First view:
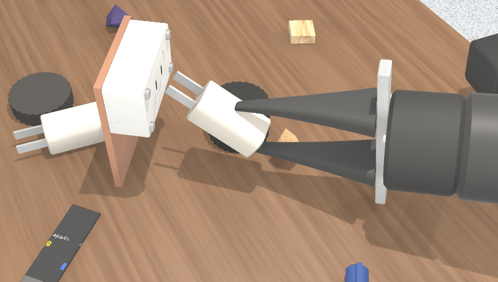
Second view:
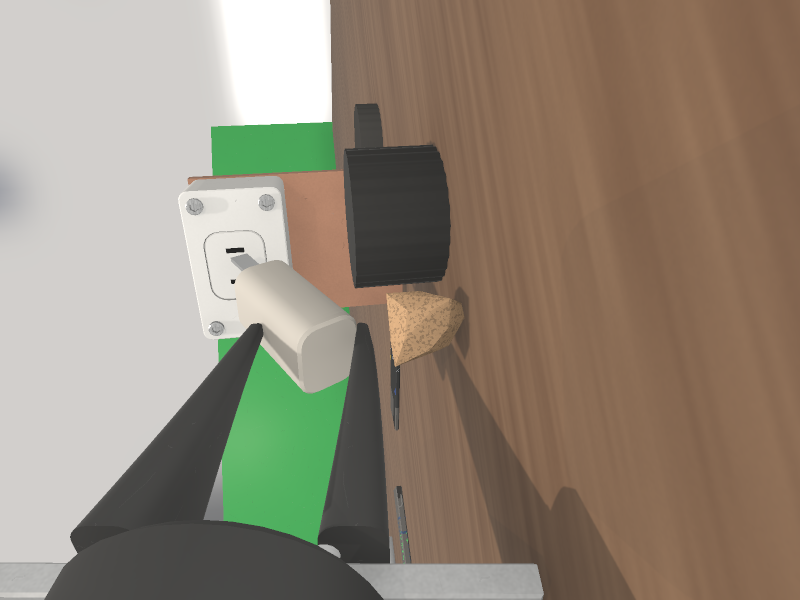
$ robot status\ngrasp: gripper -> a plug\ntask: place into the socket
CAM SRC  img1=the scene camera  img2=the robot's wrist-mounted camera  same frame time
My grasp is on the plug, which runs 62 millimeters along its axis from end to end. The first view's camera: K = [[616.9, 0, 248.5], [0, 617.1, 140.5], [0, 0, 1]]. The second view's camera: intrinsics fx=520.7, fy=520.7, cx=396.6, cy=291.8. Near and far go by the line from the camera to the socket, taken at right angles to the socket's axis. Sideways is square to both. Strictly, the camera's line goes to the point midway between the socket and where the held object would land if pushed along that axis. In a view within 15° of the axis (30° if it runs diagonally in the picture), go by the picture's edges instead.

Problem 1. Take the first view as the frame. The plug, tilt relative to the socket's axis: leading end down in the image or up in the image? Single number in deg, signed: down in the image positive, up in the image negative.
-27
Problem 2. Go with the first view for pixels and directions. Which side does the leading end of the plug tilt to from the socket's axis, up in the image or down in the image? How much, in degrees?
up, 27°
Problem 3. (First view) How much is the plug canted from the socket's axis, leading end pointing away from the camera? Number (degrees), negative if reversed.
-16
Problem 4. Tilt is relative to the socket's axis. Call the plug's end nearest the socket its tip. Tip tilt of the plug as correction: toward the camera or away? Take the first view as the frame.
As correction, the tip should be tilted 16° away from the camera.
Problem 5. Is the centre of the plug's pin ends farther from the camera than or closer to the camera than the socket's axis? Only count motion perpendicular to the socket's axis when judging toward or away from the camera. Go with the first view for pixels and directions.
farther
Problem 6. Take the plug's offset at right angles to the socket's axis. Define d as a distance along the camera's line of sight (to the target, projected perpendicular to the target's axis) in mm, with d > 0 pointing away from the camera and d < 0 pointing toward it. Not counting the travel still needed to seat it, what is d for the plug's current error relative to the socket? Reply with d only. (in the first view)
1.3
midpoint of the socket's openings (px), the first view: (158, 77)
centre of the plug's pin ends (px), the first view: (170, 81)
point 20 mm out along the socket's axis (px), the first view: (193, 81)
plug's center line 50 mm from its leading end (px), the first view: (242, 127)
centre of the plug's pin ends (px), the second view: (240, 272)
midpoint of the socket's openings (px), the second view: (237, 266)
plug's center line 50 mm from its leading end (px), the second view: (309, 336)
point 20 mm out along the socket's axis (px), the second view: (230, 285)
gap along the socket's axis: 6.9 mm
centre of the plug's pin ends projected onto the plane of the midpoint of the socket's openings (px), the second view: (242, 265)
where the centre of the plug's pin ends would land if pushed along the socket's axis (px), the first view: (159, 79)
